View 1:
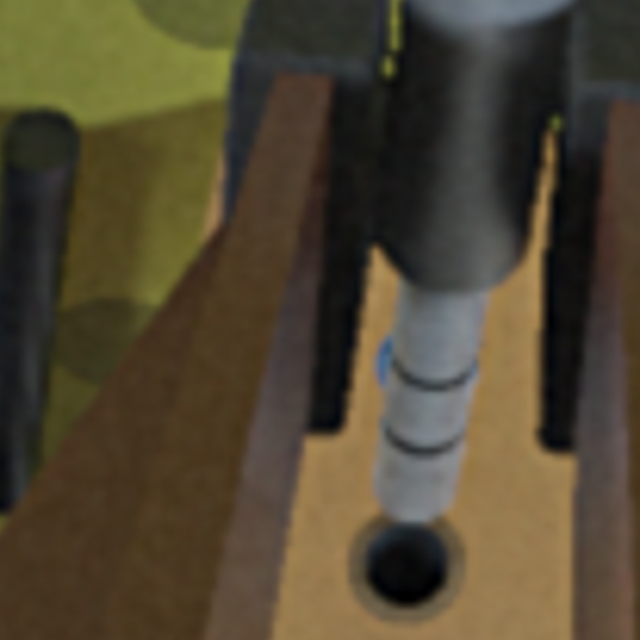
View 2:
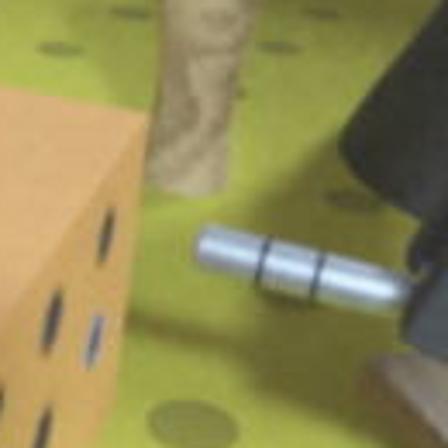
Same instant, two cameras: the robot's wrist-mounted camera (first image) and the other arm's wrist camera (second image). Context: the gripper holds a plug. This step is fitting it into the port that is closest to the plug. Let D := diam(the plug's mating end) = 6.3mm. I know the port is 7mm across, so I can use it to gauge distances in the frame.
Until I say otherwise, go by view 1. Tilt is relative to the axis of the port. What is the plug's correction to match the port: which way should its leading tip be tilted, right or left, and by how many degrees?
Right, 2 degrees

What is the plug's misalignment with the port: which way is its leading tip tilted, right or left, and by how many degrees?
Left, 2 degrees

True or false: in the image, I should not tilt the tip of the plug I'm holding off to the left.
True

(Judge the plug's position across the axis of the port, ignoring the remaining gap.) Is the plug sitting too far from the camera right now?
No

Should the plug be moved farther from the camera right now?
Yes

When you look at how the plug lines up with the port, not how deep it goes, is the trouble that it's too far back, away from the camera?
No

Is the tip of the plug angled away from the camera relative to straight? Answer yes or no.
no

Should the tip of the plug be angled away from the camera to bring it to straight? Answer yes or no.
yes
